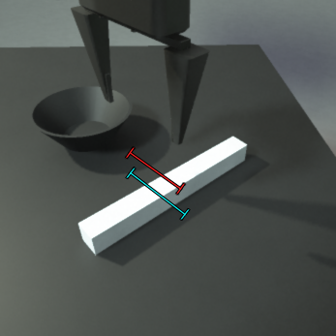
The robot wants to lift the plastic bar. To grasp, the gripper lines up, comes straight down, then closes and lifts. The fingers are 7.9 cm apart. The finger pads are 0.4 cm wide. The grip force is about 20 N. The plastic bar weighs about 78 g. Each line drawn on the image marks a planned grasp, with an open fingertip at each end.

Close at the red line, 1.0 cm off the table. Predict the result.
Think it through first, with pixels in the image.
Open fingertips: [130, 152] and [180, 188]
Way in: a finger hits the plastic bar at [182, 179].
Answer: A finger hits the plastic bar on the way in.
